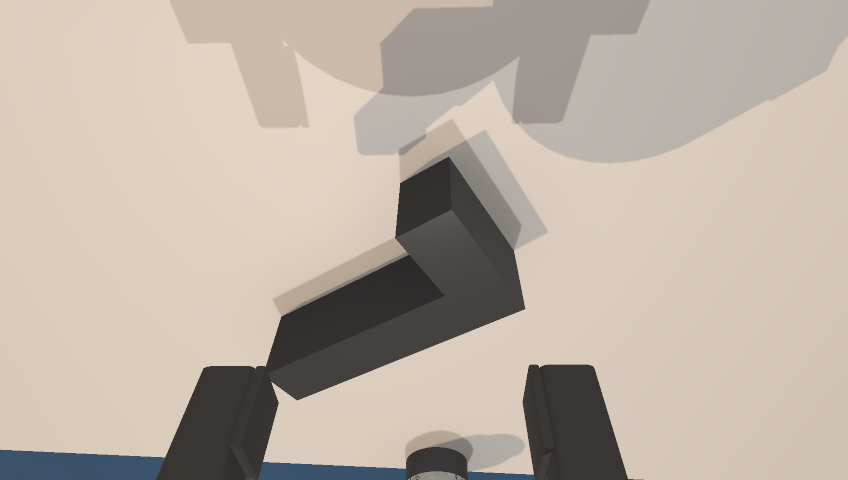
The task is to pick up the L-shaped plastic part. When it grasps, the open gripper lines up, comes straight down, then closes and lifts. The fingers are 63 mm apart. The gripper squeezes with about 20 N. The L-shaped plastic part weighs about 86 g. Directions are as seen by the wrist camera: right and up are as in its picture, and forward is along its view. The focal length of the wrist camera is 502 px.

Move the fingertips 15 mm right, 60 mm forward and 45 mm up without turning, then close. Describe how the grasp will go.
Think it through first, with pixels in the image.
Open fingertips: [362, 217] and [533, 215]
Their height above the table: 8 mm
Way in: clear.
The fingers overlap it by 24 mm from their tips.
Width at the pads: 33 mm
Once gripped, the pads press on it head-on.
Weight: about 86 g
Center of mass: [399, 296], 39 mm horizontally from the middle of where it's gripped
The pads can hold that.
Answer: It's held firmly, and lifts cleanly.
